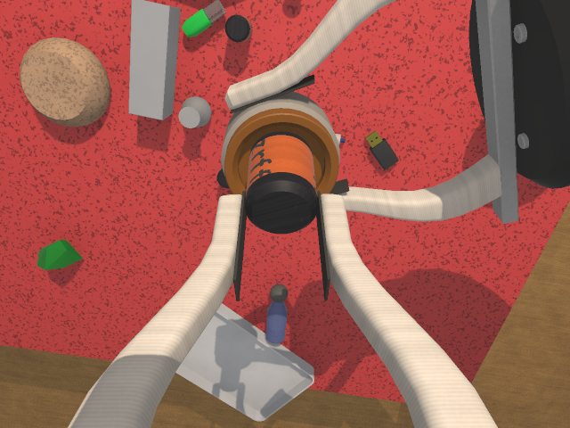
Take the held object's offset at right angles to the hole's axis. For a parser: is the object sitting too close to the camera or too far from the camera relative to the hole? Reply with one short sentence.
It is too close to the camera.

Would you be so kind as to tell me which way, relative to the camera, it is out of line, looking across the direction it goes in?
Toward the camera

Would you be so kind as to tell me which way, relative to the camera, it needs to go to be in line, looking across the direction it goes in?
Away from the camera

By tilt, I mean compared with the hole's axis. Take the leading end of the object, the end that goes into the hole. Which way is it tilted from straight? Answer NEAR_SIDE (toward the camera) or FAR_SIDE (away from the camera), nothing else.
NEAR_SIDE

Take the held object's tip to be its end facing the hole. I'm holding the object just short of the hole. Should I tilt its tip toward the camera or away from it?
Away from the camera.

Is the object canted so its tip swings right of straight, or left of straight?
Right
